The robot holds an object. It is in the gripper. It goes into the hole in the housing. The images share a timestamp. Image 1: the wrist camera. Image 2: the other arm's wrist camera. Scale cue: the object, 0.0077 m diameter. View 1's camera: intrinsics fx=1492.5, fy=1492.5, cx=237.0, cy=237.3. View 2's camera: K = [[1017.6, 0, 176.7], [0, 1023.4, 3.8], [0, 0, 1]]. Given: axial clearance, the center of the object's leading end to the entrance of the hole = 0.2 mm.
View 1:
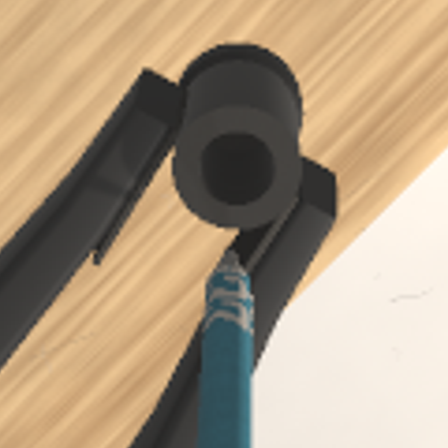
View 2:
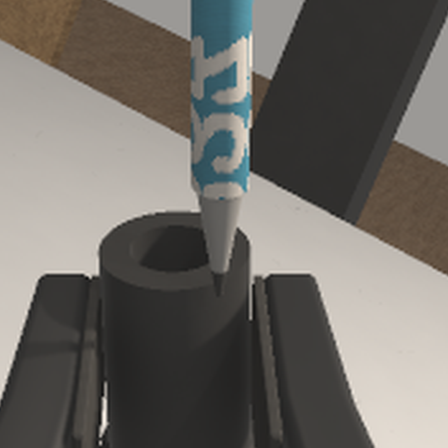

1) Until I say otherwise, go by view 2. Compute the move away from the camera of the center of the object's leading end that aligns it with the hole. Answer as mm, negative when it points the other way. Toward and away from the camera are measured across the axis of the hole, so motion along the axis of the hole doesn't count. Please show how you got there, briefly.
View 2: leading end at (219, 295), hole at (174, 247)
View 1: leading end at (229, 246), hole at (236, 168)
Let g be the gap along the axis, d the offset away from view 2's camera, and s the offset to the right in view 2
s ≈ 6.3 mm
In view 2 it looks -6.6 mm out along the axis: 0.87 g + 0.5 d - 0.01 s = -6.6
In view 1 it looks 14.1 mm out along the axis: 0.31 g - 0.83 d + 0.47 s = 14.1
Solving: g = 0.2 mm, d = -13.4 mm
Answer: +13.4
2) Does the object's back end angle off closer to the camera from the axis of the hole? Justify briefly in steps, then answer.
Leading end at (219, 295)
30 mm back along its center line: (221, 96)
If it were straight, that would be at (215, 93)
The difference has a component of 2.9 px closer to the camera
At about 2.87 px/mm, that's 2.9 / 2.87 = 1.0 mm
Its back end leans asin(1.0 / 30) = 2° that way, so its leading end points farther from the camera
Answer: Yes
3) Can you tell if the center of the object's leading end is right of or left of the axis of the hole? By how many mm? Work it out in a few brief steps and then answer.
Leading end at (219, 295), hole at (174, 247)
Gap along the axis ≈ 0.2 mm
Pushed straight in, it lands at (219, 296)
Its miss has a component of 43.3 px right
Scale that way ≈ 6.84 px/mm
Offset = 43.3 / 6.84 = 6.3 mm
Answer: Right, 6.3 mm
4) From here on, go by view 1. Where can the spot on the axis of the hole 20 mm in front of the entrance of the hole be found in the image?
(236, 206)
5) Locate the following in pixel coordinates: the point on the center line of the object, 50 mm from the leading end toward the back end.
(226, 377)
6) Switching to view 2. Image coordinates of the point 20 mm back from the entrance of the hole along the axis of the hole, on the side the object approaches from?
(170, 125)
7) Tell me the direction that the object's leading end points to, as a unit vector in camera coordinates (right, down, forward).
[0.00, 0.95, 0.32]
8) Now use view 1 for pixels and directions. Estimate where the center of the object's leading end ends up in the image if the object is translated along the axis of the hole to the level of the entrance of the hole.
(229, 246)
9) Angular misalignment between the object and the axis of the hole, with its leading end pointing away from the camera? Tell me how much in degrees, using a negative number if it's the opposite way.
-2
